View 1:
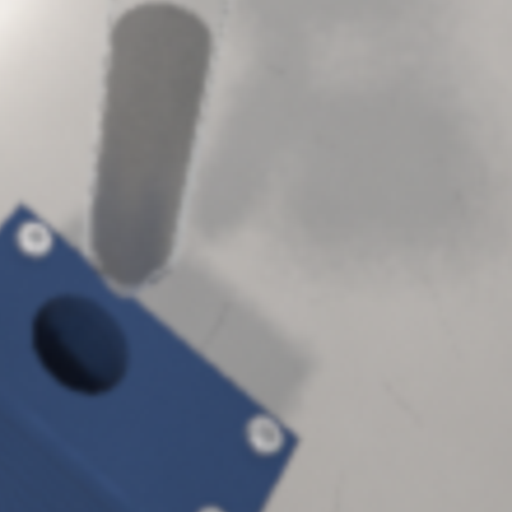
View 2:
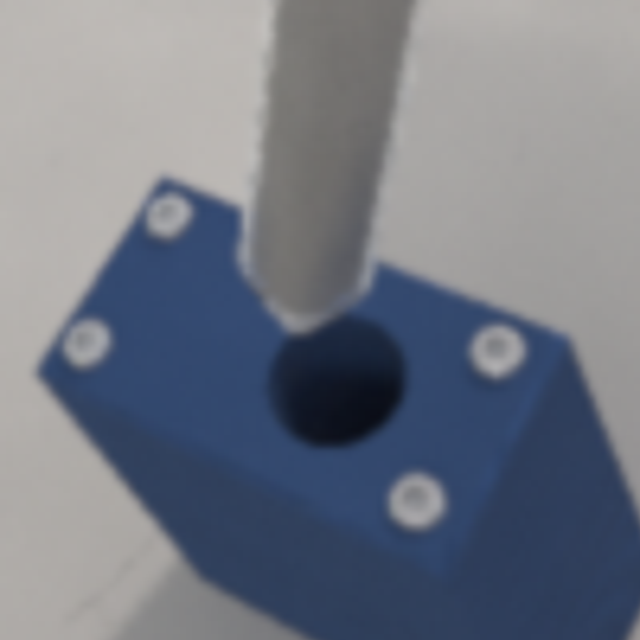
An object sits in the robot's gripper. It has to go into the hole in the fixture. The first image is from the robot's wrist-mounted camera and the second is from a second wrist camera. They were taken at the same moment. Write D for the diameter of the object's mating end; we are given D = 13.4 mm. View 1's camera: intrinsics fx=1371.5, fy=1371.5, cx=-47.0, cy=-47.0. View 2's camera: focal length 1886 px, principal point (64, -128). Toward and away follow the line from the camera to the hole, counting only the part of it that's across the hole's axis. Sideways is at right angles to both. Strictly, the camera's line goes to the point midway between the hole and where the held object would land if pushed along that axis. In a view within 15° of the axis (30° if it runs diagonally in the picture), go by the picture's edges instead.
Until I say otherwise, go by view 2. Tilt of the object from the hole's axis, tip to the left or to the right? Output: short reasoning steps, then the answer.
Tip at (297, 319)
50 mm back along its center line: (342, 22)
If it were straight, that would be at (133, 40)
The difference has a component of 187.5 px to the right
At about 11.51 px/mm, that's 187.5 / 11.51 = 16.3 mm
Its tail end leans asin(16.3 / 50) = 19° that way, so its tip points to the left
=> Left

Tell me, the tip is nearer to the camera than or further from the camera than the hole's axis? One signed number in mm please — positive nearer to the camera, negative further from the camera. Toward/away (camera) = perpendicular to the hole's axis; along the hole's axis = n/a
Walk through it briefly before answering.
View 2: tip at (297, 319), hole at (336, 380)
View 1: tip at (124, 287), hole at (80, 343)
Let g be the gap along the axis, d the offset away from view 2's camera, and s the offset to the right in view 2
s ≈ -0.3 mm
In view 2 it looks 7.2 mm out along the axis: 0.52 g + 0.85 d = 7.2
In view 1 it looks 10.0 mm out along the axis: 0.59 g - 0.36 d - 0.72 s = 10.0
Solving: g = 15.8 mm, d = -1.2 mm
=> 1.2

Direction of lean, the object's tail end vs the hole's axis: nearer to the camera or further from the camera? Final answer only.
Nearer
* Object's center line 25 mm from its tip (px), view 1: (139, 190)
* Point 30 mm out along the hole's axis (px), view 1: (170, 248)
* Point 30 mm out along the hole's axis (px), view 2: (254, 240)
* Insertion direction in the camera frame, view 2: [0.37, 0.65, 0.67]
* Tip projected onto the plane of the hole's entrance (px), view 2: (339, 389)
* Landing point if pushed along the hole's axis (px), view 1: (79, 335)
